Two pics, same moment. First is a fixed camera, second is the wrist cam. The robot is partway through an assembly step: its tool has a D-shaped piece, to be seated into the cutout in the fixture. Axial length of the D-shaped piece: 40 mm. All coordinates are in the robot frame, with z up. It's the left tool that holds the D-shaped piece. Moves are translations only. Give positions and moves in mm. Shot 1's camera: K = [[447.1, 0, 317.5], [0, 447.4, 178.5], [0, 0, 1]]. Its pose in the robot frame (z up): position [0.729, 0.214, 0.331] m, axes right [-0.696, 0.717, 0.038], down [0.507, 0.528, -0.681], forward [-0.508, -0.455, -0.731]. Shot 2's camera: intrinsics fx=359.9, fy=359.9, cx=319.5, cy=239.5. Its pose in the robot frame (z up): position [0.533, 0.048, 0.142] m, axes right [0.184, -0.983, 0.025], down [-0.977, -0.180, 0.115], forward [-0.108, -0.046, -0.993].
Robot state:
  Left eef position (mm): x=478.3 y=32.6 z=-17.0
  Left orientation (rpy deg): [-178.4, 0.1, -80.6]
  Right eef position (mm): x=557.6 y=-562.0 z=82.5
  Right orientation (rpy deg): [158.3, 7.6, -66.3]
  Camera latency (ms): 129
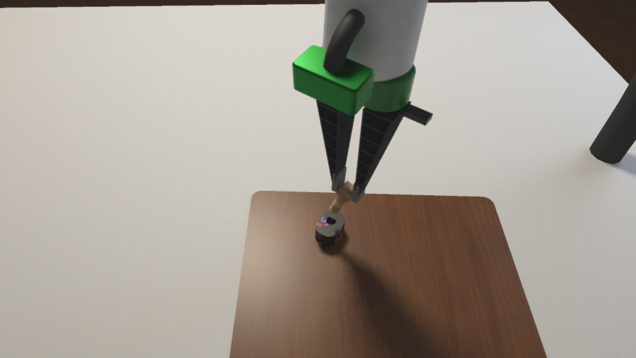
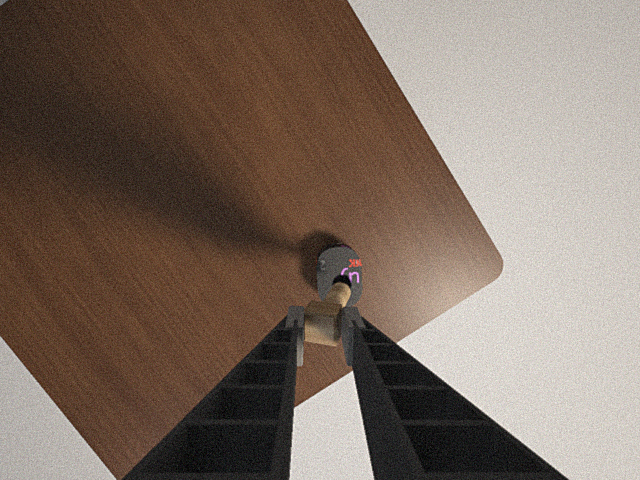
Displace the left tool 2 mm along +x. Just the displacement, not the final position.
x=2.0 y=0.0 z=0.0
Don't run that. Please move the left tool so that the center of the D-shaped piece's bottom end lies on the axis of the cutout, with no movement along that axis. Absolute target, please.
x=477.9 y=30.0 z=-17.0
